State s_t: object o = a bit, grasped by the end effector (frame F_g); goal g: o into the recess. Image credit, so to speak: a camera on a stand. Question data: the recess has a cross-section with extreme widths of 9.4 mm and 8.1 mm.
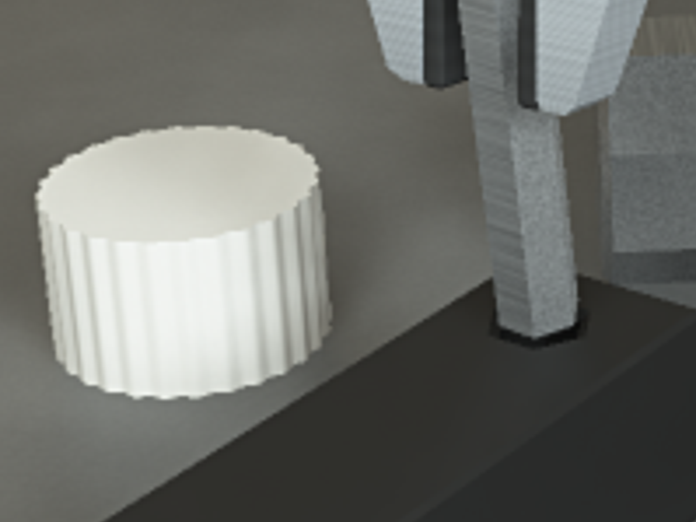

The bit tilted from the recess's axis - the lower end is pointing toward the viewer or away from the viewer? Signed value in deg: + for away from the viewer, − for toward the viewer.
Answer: 8
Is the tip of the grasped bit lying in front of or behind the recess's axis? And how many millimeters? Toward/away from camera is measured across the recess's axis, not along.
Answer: 0.0 mm
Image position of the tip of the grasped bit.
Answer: x=539, y=316
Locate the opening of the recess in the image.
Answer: x=539, y=322
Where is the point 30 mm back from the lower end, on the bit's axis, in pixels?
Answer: x=510, y=66
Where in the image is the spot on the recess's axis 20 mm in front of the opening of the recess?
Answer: x=532, y=144
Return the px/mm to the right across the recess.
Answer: 9.7
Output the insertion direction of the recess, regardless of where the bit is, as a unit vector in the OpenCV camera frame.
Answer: [0.03, 0.92, 0.40]
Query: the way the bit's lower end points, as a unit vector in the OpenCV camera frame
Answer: [0.08, 0.84, 0.53]
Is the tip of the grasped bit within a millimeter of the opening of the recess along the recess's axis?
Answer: Yes
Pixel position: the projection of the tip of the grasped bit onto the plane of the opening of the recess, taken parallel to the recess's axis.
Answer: x=539, y=322
